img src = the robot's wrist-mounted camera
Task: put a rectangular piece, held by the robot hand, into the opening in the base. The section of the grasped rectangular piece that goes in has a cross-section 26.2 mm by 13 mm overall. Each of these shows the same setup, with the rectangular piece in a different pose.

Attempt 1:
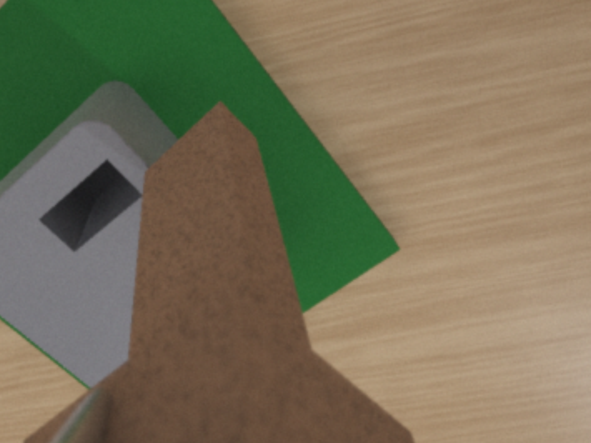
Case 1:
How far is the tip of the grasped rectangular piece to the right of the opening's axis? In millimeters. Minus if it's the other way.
24

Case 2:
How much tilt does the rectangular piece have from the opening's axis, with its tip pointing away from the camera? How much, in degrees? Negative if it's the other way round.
-5
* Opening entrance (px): [90, 207]

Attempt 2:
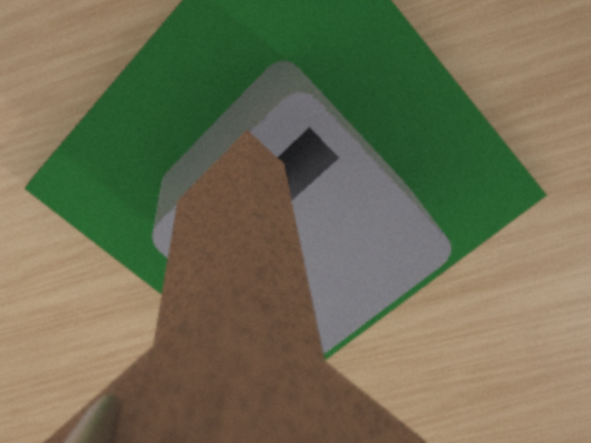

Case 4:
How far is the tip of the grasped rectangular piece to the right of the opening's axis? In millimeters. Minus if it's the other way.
-17

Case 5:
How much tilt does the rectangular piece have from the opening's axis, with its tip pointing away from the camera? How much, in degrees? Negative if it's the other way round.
-1
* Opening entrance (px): [290, 174]

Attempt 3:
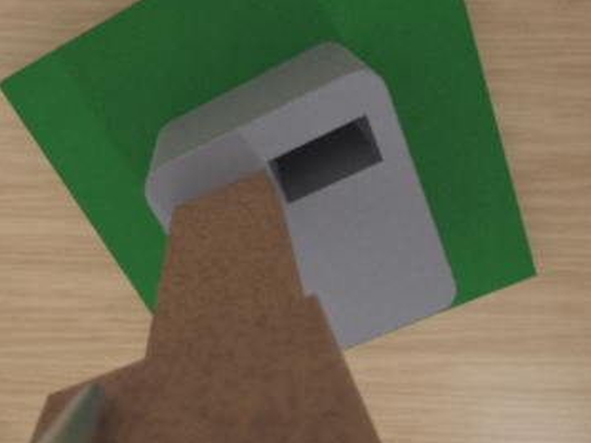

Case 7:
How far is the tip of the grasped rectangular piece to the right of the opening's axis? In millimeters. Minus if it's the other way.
-27

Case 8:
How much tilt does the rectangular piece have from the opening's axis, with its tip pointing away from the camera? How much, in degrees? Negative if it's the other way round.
2
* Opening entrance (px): [325, 161]

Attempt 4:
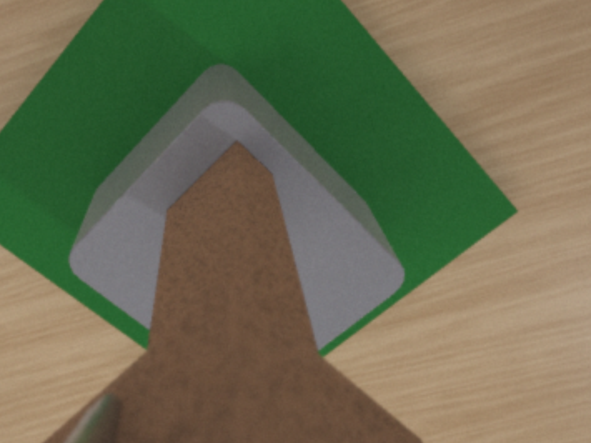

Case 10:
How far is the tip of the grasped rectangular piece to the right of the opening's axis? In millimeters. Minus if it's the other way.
0

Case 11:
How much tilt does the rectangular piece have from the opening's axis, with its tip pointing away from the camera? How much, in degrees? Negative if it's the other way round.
0
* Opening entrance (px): [218, 192]
